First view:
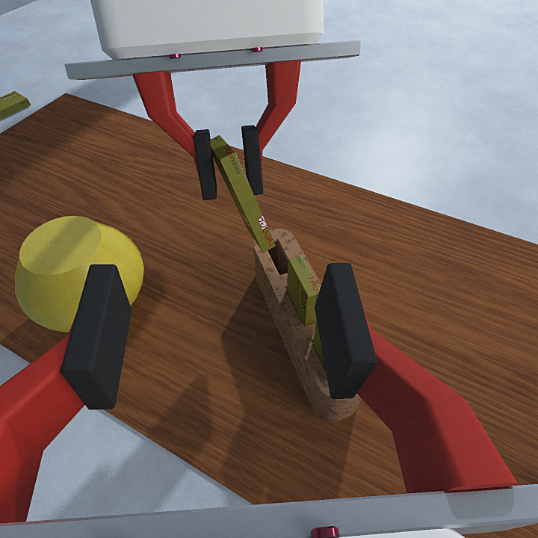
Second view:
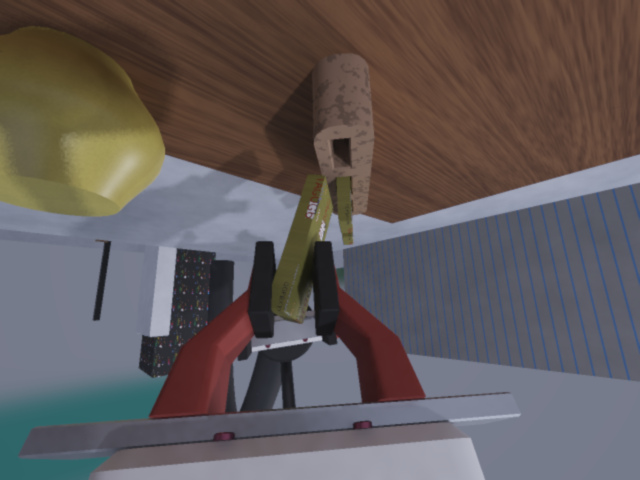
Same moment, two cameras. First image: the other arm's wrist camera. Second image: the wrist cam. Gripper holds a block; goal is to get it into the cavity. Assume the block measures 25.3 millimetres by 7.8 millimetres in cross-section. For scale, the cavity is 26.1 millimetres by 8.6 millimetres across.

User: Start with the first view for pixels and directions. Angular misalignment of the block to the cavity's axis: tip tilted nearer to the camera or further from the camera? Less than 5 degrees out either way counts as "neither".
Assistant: nearer
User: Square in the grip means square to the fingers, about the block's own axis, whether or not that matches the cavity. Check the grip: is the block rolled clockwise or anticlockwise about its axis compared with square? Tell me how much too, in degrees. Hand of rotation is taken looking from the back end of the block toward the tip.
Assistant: 16 degrees anticlockwise
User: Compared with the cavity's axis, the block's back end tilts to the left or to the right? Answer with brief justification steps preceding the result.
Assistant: Tip at [261, 238]
50 mm back along its center line: [227, 163]
If it were straight, that would be at [257, 166]
The difference has a component of 31.4 px to the left
At about 2.11 px/mm, that's 31.4 / 2.11 = 14.9 mm
Its back end leans asin(14.9 / 50) = 17° that way, so its tip points to the right
Answer: left
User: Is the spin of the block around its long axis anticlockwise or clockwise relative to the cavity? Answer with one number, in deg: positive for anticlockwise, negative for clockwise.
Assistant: 4
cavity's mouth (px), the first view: [278, 256]
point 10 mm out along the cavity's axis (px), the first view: [278, 245]
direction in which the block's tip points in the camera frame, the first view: [0.32, 0.67, 0.67]
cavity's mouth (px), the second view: [340, 155]
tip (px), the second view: [321, 191]
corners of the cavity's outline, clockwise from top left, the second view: [329, 140], [348, 138], [350, 167], [334, 169]
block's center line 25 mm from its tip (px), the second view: [308, 238]
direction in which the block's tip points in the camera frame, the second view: [0.23, -0.89, 0.39]
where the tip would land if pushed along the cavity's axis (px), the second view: [320, 155]
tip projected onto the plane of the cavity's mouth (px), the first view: [262, 259]
